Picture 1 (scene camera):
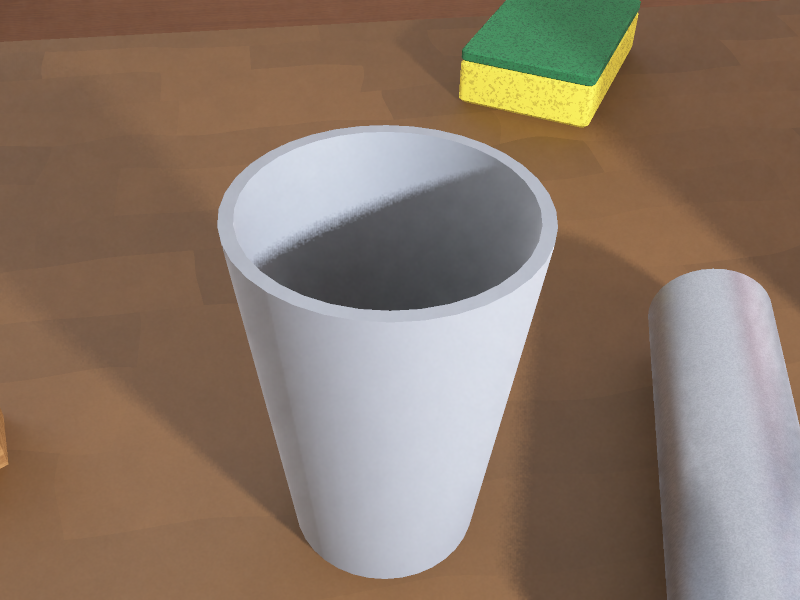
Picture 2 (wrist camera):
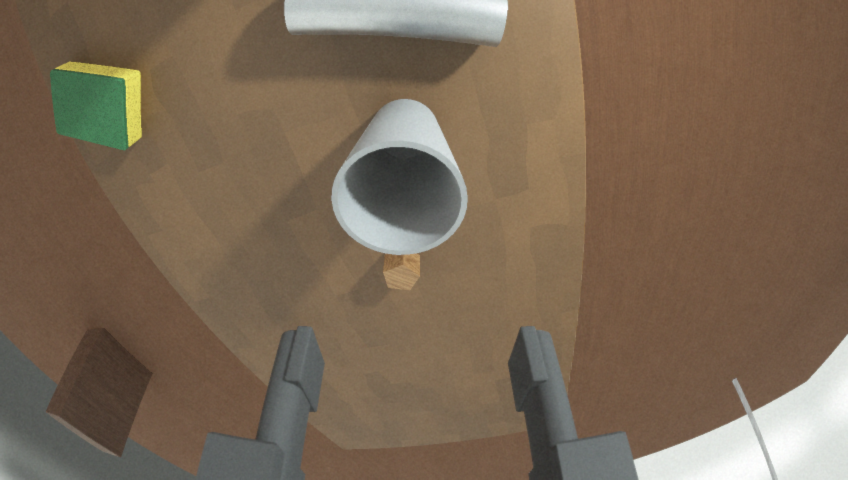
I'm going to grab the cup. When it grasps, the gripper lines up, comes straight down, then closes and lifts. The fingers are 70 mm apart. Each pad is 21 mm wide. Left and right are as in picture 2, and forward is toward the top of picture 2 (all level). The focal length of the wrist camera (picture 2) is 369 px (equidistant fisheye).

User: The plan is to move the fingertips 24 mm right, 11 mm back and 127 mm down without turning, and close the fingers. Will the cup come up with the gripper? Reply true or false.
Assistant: true

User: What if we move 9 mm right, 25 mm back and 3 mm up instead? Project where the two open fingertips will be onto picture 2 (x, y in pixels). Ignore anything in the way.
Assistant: (353, 386) and (524, 383)

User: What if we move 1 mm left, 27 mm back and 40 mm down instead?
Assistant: (341, 309) and (486, 309)
